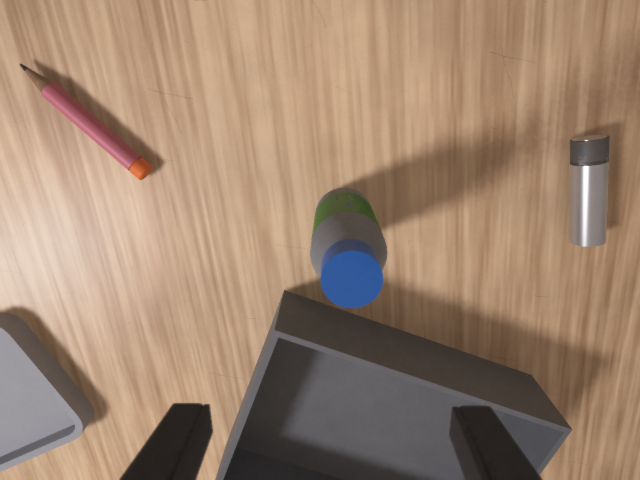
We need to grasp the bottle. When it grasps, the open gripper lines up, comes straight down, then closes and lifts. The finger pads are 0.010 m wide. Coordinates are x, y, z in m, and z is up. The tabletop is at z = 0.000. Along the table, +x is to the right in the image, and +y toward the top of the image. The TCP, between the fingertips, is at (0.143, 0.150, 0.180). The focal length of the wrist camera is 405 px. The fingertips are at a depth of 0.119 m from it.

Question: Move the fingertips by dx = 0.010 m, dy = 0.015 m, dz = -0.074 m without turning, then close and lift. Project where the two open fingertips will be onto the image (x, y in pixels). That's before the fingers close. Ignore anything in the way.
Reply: (274, 274) and (428, 274)

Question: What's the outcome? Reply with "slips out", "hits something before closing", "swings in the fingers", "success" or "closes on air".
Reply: success

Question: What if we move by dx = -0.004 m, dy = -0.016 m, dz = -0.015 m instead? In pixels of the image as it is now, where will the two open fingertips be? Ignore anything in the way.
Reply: (217, 423) and (422, 426)

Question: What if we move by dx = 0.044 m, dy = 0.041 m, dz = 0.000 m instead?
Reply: (365, 293) and (638, 294)
